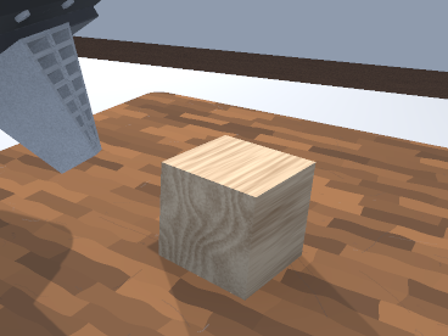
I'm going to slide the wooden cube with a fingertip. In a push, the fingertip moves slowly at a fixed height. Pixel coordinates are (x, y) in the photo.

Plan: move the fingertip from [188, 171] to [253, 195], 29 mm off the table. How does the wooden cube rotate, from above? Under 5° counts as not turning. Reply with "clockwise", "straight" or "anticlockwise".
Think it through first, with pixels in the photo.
In the photo, it goes mostly right.
The center of mass is at [234, 210].
The push's line passes above the center of mass.
Pushing right, above the center of mass, turns it clockwise.
Answer: clockwise
